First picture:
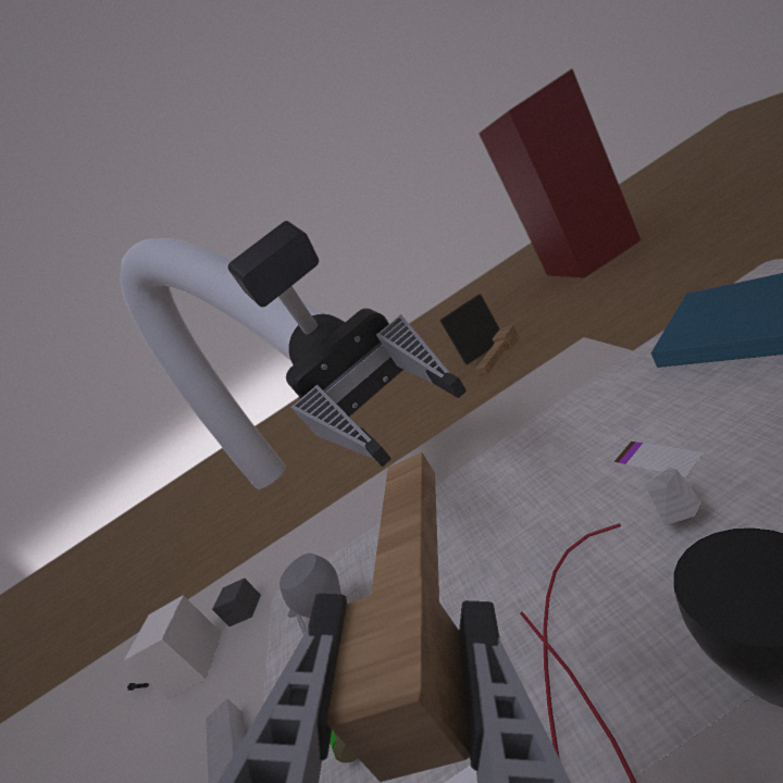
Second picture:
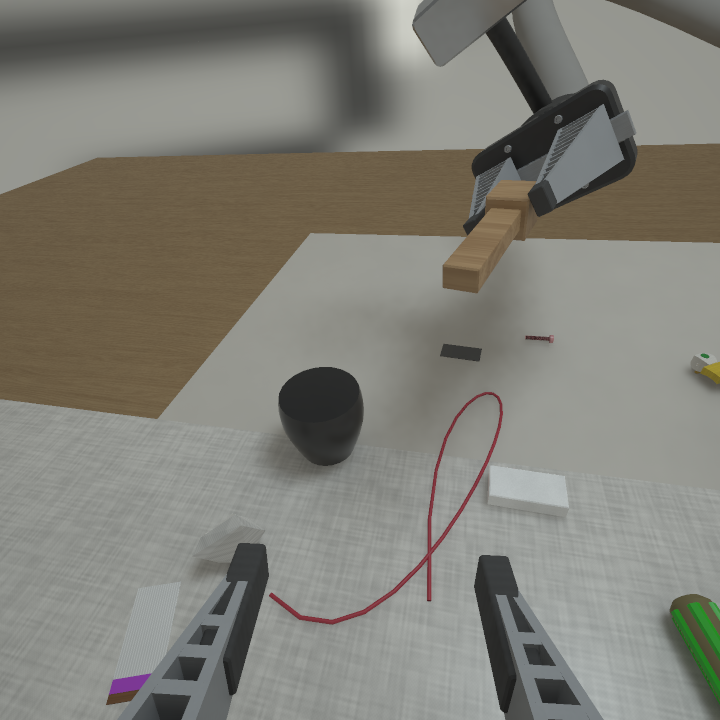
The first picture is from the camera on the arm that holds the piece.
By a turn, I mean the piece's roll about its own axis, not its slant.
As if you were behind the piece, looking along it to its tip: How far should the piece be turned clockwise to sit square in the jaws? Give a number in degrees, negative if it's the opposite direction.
30
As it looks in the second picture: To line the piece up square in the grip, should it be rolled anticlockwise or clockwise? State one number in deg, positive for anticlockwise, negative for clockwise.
30
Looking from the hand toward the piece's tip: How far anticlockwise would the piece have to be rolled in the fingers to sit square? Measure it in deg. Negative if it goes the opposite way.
-30
